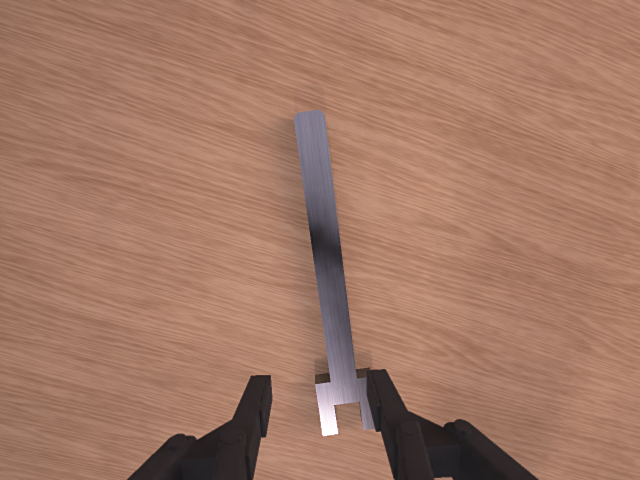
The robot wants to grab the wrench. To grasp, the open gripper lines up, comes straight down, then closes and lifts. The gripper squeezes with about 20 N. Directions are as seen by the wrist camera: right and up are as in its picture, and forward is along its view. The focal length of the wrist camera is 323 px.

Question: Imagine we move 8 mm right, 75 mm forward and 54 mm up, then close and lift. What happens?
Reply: It's held firmly, and lifts cleanly.

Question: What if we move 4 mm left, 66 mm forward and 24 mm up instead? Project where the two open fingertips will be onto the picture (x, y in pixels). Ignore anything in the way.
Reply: (281, 293) and (342, 291)

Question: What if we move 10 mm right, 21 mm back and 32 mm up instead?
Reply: (293, 314) and (407, 309)

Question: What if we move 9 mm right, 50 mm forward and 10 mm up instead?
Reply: (302, 325) and (369, 322)

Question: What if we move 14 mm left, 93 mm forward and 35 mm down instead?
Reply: (271, 375) and (325, 372)

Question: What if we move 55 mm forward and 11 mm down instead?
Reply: (286, 361) and (351, 358)

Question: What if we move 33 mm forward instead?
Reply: (282, 356) and (356, 353)

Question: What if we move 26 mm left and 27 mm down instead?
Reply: (202, 457) and (297, 453)

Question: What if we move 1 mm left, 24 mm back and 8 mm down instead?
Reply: (256, 449) and (373, 443)
